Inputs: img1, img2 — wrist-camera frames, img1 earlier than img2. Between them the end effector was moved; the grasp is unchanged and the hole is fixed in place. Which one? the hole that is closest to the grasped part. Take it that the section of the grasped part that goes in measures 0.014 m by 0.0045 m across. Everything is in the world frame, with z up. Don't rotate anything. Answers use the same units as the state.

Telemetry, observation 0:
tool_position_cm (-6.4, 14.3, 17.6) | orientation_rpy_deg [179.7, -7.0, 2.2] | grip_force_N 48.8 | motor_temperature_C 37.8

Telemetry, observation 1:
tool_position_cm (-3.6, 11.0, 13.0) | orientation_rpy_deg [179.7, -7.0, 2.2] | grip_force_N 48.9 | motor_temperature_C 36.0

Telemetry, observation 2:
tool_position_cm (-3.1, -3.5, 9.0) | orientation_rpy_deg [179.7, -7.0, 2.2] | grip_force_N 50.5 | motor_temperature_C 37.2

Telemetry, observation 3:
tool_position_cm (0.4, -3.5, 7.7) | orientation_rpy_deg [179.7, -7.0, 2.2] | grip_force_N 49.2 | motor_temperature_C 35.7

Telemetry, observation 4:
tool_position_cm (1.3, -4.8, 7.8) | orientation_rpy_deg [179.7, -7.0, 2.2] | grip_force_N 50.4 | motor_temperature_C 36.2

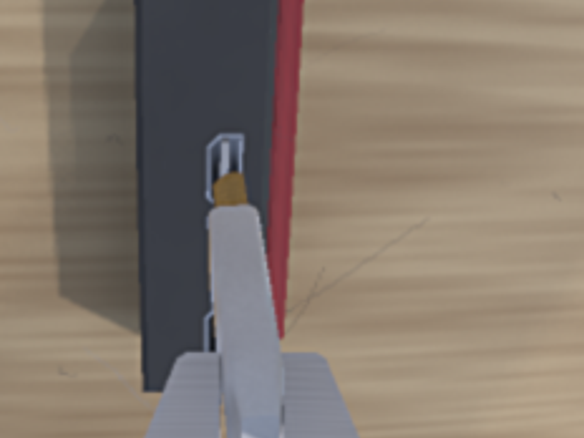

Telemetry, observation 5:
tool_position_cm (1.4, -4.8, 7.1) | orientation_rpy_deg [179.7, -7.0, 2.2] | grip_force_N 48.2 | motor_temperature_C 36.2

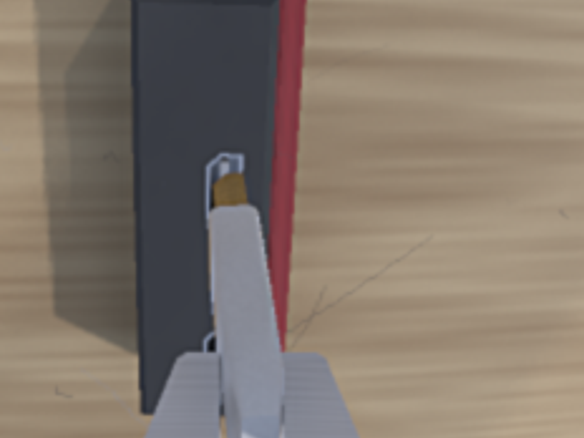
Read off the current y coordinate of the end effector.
-4.8 cm
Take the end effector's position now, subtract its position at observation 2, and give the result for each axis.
(4.5, -1.3, -1.9)
